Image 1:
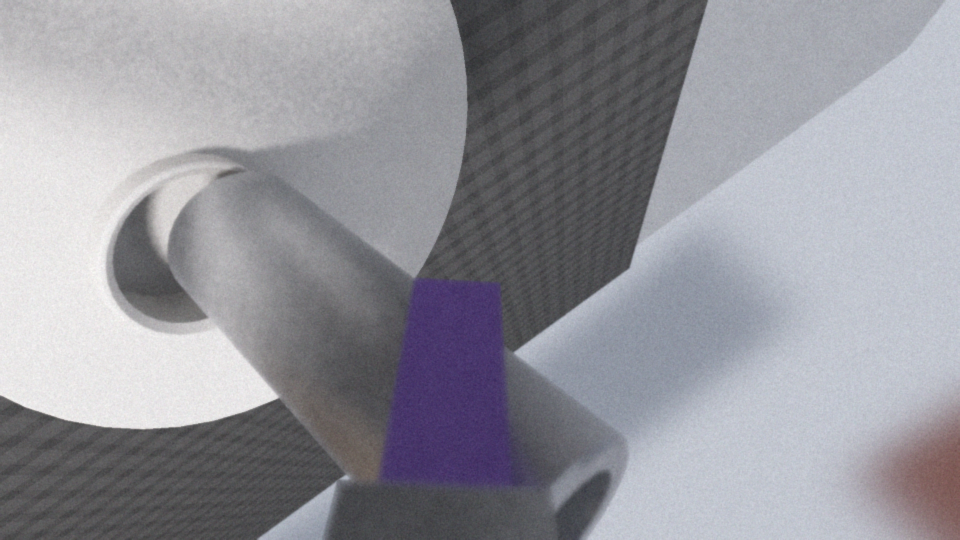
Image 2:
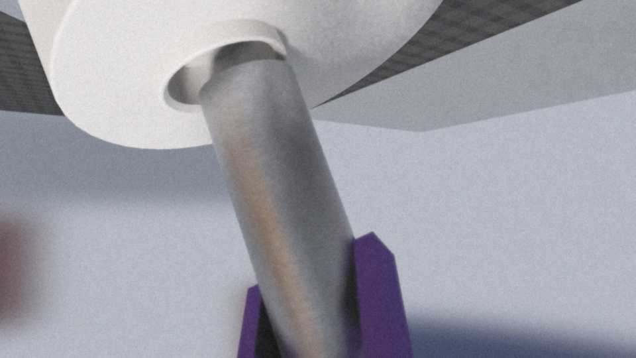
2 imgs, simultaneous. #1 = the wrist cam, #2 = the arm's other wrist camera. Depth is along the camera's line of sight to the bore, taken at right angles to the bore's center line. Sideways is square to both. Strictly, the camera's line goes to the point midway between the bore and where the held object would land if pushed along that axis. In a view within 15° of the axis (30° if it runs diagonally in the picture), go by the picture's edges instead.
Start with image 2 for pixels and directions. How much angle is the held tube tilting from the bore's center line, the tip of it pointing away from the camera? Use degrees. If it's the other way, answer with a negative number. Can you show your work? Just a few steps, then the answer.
If it were straight, the held tube would be seen about 66° from end-on
It's seen about 66° from end-on
Its rear end leans 66 - 66 = 0°
So: 0

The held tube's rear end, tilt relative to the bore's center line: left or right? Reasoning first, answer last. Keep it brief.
Tip at (247, 86)
50 mm back along its center line: (296, 229)
If it were straight, that would be at (310, 223)
The difference has a component of 15.2 px left
At about 3.19 px/mm, that's 15.2 / 3.19 = 4.8 mm
Its rear end leans asin(4.8 / 50) = 6° that way, so its tip points right
So: Left

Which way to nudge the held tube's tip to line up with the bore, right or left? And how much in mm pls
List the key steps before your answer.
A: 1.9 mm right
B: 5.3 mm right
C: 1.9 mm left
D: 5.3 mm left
Tip at (247, 86), bore at (226, 80)
Gap along the axis ≈ 1.7 mm
Pushed straight in, it lands at (245, 82)
Its miss has a component of 16.5 px right
Scale that way ≈ 3.09 px/mm
Offset = 16.5 / 3.09 = 5.3 mm
So: D

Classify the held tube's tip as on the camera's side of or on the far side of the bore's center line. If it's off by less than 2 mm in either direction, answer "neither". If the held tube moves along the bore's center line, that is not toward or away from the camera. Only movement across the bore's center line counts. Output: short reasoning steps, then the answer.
Image 2: tip at (247, 86), bore at (226, 80)
Image 1: tip at (242, 238), bore at (205, 254)
Let g be the gap along the axis, d the offset away from image 2's camera, and s the offset to the right in image 2
s ≈ 5.3 mm
In image 2 it looks 4.3 mm out along the axis: 0.9 g + 0.44 d - 0.01 s = 4.3
In image 1 it looks -7.8 mm across the axis (down is positive): -0.47 d - 0.88 s = -7.8
Solving: g = 1.6 mm, d = 6.7 mm
So: Far side
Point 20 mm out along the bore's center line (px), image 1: (251, 290)
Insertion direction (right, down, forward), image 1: [-0.73, -0.38, 0.56]
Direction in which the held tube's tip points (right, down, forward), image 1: [-0.70, -0.47, 0.54]
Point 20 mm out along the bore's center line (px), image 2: (251, 135)
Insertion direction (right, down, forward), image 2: [-0.42, -0.89, 0.14]
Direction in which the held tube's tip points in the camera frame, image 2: [-0.33, -0.93, 0.15]
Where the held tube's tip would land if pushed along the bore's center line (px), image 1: (238, 236)

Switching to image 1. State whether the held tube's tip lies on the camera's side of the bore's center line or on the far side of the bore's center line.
Far side

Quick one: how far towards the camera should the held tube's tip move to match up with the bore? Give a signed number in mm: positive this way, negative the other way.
3.5
